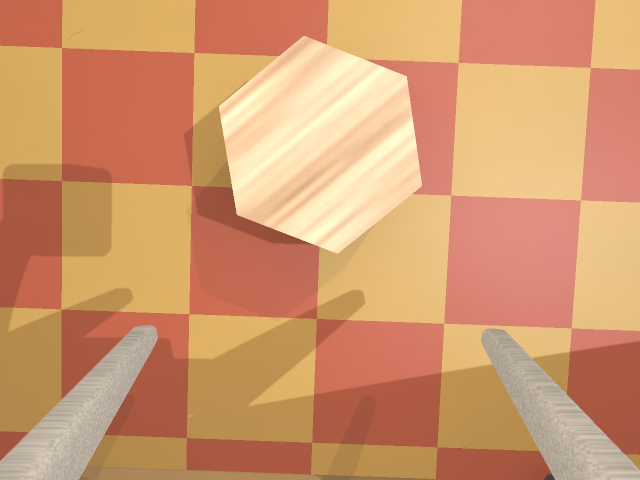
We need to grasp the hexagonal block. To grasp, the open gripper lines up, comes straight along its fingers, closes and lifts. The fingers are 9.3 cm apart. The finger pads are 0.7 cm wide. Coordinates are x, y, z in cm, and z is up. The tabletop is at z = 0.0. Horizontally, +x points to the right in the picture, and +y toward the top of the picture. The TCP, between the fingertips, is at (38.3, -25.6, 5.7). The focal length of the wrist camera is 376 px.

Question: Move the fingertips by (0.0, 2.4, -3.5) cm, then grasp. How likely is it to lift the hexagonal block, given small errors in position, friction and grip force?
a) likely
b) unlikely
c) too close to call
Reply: b
